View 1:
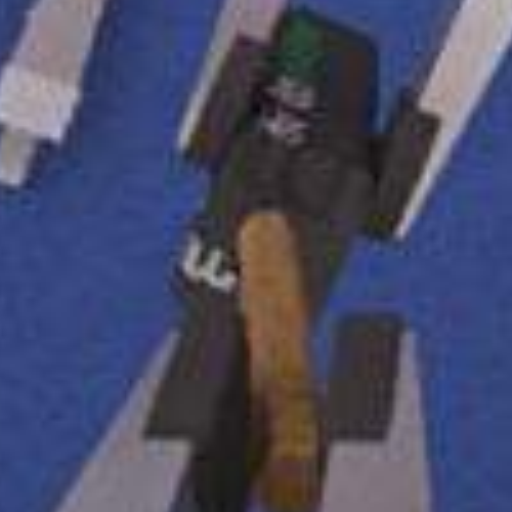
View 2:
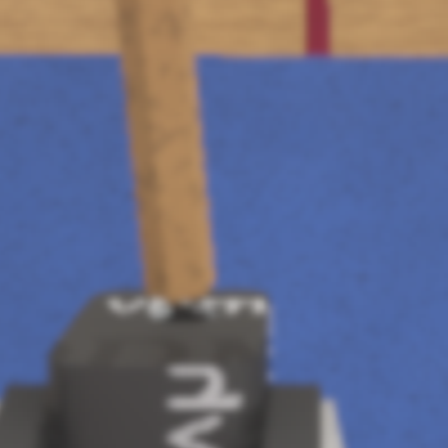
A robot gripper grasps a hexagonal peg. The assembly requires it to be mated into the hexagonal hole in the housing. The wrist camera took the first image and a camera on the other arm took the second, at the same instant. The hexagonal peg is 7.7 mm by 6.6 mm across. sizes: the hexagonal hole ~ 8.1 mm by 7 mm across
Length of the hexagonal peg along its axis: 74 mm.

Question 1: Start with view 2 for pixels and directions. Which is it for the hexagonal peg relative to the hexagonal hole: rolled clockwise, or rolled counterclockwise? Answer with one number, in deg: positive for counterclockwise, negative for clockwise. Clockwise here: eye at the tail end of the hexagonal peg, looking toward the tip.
19
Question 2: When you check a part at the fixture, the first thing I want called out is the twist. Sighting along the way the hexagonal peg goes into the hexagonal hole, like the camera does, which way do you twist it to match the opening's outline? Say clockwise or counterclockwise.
clockwise
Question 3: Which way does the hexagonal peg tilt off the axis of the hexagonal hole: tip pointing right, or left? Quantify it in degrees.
Right, 5°
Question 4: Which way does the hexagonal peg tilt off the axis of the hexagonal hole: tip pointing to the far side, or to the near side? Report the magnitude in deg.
Far side, 9°
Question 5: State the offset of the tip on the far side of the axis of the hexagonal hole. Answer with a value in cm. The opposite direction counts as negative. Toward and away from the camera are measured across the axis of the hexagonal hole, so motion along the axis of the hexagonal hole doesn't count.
-0.6
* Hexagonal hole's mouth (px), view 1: [253, 261]
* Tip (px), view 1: [265, 234]
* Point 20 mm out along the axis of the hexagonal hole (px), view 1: [237, 328]
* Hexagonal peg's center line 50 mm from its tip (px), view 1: [281, 376]
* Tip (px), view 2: [180, 290]
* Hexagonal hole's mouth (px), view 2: [184, 313]
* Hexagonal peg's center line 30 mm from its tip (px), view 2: [154, 18]
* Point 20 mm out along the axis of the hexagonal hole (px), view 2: [183, 138]
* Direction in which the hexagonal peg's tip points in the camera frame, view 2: [0.07, 0.98, 0.20]
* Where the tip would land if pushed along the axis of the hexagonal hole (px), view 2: [181, 328]
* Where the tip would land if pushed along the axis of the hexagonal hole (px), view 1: [268, 222]
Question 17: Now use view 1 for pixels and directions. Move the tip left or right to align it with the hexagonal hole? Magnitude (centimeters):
Left, 0.1 cm
